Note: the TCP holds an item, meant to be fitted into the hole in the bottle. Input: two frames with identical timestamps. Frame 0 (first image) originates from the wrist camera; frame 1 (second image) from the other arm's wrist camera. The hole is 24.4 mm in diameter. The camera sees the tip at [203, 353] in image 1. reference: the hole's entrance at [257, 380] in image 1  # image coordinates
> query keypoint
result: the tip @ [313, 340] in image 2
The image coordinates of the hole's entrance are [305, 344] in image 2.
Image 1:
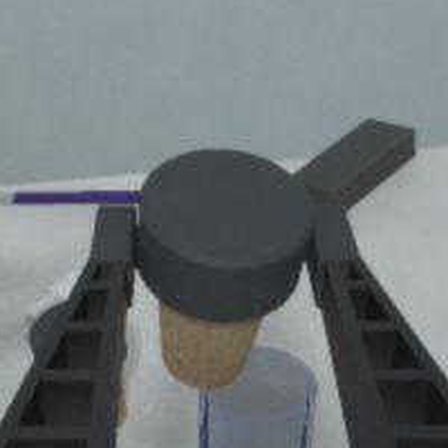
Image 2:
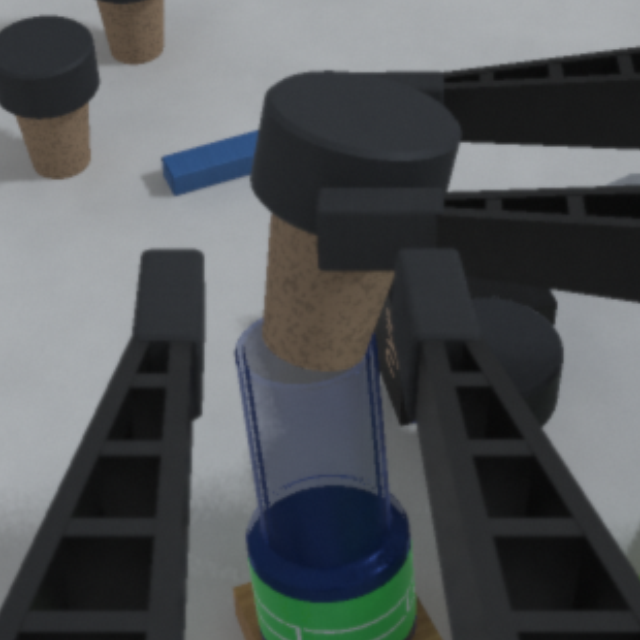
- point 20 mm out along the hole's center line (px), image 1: [260, 308]
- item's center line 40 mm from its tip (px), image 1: [223, 223]
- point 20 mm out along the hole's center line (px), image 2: [294, 258]
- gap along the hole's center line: 10.2 mm
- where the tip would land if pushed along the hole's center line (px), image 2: [319, 385]
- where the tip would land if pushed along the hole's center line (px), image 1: [203, 390]

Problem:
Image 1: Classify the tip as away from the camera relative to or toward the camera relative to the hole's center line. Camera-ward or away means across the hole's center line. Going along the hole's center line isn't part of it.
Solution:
toward

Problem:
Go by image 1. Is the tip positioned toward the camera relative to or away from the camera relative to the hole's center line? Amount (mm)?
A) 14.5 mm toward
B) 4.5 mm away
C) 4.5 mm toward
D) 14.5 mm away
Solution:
C

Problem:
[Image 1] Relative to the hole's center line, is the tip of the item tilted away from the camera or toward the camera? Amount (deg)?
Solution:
away, 15 degrees

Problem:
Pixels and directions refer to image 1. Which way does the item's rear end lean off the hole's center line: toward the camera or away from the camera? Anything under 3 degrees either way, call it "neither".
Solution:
toward

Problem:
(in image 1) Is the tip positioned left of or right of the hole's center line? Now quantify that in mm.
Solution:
left, 12.3 mm

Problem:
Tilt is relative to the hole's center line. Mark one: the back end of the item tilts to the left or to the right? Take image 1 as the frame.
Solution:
right

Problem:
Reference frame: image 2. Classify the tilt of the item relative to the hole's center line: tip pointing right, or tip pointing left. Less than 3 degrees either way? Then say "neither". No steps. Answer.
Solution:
left

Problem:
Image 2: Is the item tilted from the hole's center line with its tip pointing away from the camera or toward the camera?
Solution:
toward

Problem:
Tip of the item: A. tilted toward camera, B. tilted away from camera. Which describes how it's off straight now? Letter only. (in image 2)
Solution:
A
